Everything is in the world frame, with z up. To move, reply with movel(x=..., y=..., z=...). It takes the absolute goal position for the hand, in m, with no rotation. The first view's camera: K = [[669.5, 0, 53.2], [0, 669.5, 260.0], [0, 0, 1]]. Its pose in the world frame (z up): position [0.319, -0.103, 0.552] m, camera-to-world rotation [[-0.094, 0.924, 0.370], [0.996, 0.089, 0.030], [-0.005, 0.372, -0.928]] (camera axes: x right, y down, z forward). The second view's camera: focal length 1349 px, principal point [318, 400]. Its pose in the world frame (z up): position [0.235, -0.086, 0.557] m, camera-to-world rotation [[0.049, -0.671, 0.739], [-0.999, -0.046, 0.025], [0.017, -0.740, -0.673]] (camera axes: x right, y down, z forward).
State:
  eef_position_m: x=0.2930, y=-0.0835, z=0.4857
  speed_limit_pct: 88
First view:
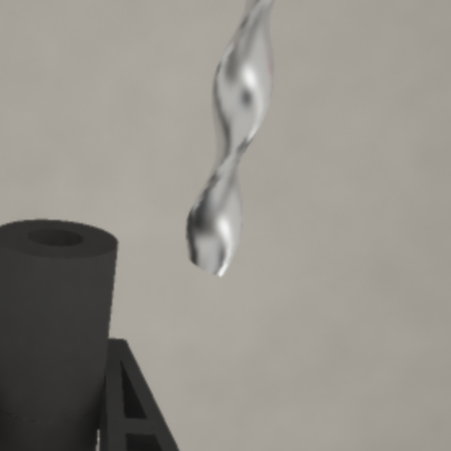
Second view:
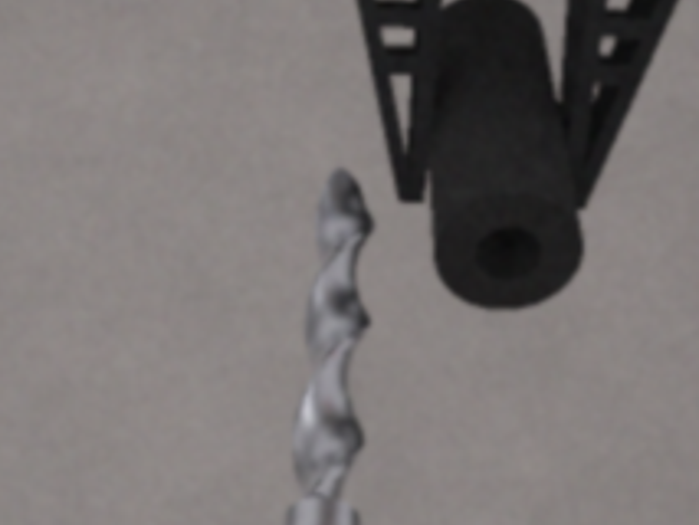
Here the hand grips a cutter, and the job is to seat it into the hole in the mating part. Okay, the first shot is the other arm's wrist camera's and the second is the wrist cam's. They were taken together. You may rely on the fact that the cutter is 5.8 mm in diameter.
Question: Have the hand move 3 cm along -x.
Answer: movel(x=0.2630, y=-0.0835, z=0.4857)
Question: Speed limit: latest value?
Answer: 88%
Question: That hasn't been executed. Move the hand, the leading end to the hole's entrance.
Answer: movel(x=0.2940, y=-0.0999, z=0.4784)
